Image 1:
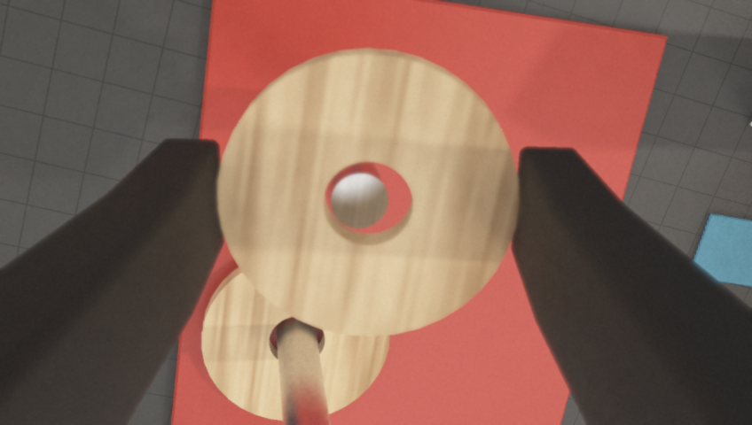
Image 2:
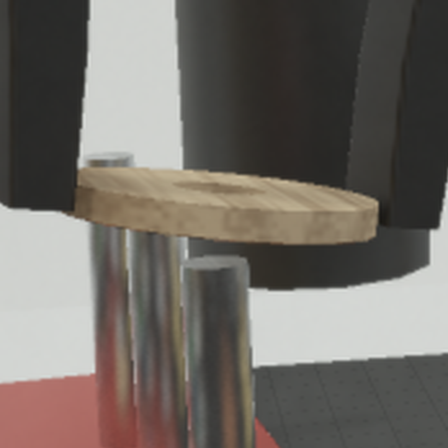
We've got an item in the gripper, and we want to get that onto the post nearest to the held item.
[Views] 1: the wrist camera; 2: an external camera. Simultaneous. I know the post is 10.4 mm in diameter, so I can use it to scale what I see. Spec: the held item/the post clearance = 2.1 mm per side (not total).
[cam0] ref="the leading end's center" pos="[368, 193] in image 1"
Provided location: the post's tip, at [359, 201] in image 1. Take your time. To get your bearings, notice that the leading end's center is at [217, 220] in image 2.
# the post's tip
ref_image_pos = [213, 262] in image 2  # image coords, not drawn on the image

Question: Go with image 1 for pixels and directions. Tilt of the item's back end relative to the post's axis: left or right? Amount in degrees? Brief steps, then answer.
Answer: Leading end at [368, 193]
10 mm back along its center line: [367, 215]
If it were straight, that would be at [376, 214]
The difference has a component of 9.2 px left
At about 6.36 px/mm, that's 9.2 / 6.36 = 1.4 mm
Its back end leans asin(1.4 / 10) = 8° that way, so its leading end points right
Answer: left, 8°

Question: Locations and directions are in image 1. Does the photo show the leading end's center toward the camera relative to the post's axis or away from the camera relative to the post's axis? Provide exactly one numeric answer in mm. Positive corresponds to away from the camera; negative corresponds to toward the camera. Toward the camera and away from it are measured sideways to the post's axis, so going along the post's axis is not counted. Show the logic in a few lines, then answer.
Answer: Image 1: leading end at [368, 193], post at [359, 201]
Image 2: leading end at [217, 220], post at [213, 262]
Let g be the gap along the axis, d the offset away from image 1's camera, and s the offset to the right in image 1
s ≈ 1.9 mm
In image 1 it looks -0.8 mm out along the axis: 0.37 g + 0.93 d - 0.02 s = -0.8
In image 2 it looks 6.5 mm out along the axis: 0.98 g + 0.15 d - 0.12 s = 6.5
Solving: g = 7.4 mm, d = -3.8 mm
Answer: -3.8
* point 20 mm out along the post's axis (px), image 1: [375, 245]
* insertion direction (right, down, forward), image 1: [-0.14, -0.36, 0.92]
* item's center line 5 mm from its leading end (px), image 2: [220, 188]
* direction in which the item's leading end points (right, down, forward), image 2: [-0.11, 0.99, 0.09]
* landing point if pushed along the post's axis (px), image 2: [219, 267]
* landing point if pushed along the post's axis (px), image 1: [363, 179]
